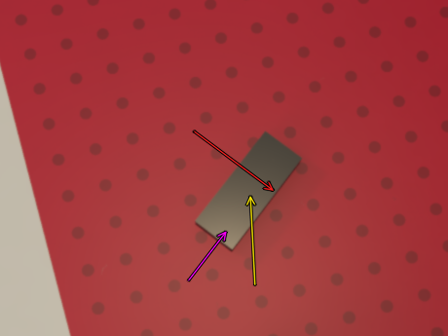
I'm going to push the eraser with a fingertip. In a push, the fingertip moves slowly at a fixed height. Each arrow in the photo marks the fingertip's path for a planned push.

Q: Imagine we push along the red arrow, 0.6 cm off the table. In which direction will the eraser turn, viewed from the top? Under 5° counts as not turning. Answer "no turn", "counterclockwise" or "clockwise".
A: clockwise
